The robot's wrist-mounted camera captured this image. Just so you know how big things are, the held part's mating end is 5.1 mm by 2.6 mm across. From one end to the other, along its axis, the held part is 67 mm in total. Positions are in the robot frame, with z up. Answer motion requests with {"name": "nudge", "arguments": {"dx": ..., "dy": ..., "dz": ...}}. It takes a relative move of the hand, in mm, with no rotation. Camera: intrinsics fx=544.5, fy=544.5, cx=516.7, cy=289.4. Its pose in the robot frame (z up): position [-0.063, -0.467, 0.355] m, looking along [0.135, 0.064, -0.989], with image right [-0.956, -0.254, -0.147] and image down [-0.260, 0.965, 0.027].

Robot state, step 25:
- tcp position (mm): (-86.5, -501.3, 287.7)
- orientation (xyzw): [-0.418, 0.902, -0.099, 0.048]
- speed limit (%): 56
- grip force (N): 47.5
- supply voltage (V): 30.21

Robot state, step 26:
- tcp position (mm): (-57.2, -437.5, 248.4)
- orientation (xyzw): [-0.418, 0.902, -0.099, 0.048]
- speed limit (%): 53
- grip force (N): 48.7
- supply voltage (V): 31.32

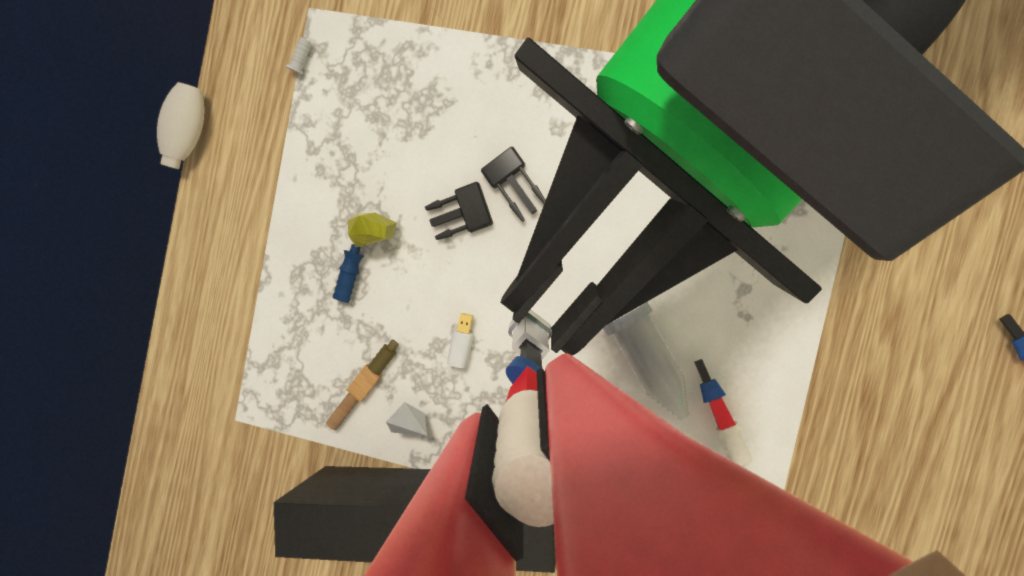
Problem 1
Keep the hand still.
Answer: {"name": "nudge", "arguments": {"dx": 0.0, "dy": 0.0, "dz": 0.0}}
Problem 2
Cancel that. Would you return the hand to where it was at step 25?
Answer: {"name": "nudge", "arguments": {"dx": -29.3, "dy": -63.8, "dz": 39.3}}
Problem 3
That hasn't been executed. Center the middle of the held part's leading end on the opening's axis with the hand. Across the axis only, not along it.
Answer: {"name": "nudge", "arguments": {"dx": 0.0, "dy": 0.0, "dz": 0.0}}
